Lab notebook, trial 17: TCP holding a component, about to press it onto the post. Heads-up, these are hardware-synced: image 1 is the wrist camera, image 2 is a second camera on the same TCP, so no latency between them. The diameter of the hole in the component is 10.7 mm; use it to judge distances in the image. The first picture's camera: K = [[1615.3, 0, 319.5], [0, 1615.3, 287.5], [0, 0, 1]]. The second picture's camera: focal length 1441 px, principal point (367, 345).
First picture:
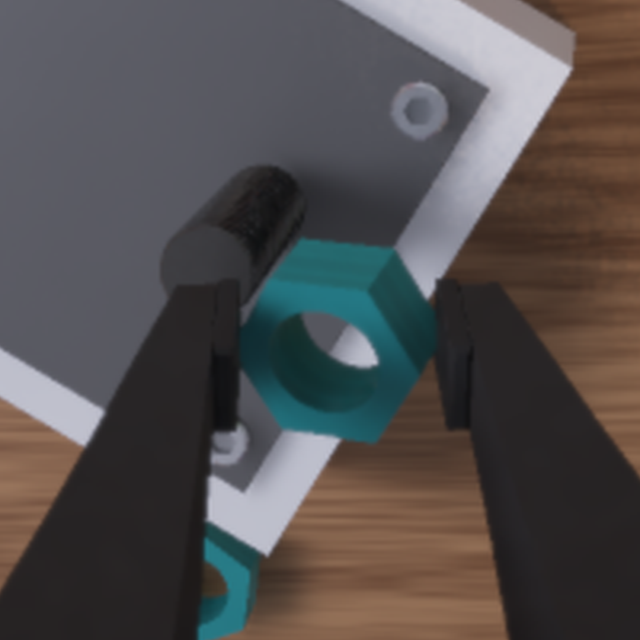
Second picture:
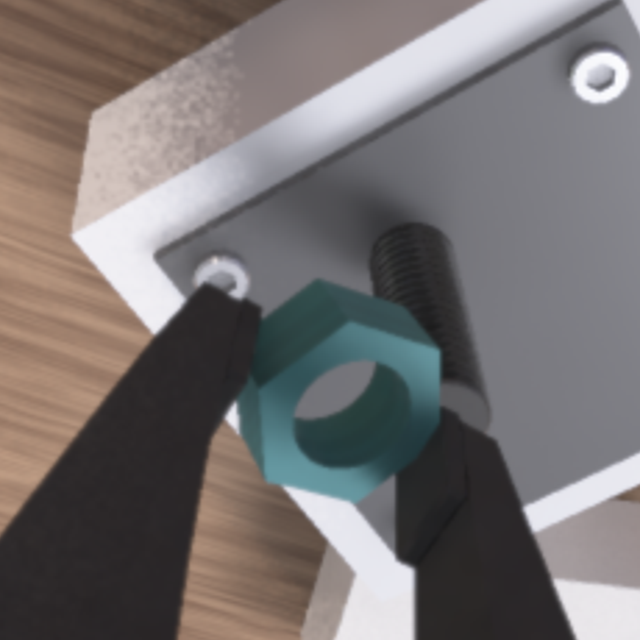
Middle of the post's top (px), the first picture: (206, 273)
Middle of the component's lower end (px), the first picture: (353, 317)
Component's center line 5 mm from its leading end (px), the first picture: (336, 343)
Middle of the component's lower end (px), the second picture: (320, 367)
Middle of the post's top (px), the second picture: (442, 422)
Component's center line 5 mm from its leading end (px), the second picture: (339, 395)
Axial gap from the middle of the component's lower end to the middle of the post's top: 3.6 mm
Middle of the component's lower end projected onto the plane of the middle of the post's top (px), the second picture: (318, 343)
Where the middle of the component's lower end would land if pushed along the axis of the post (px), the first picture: (359, 306)
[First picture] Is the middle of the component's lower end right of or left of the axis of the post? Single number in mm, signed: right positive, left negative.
15.1
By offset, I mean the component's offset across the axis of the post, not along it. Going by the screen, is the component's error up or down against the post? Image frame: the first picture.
The error is down on the screen.
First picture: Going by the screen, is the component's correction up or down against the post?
The correction is up on the screen.
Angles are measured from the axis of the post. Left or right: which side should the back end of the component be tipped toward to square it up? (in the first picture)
Right
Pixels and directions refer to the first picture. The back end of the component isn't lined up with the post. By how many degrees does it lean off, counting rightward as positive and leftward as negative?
-11.3°
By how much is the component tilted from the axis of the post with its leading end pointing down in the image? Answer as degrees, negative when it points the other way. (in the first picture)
-12.8
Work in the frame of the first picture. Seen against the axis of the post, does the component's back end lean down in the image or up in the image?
Down
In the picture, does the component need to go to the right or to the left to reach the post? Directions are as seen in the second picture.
It needs to go to the right.
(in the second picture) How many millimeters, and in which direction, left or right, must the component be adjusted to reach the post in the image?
10.5 mm, right
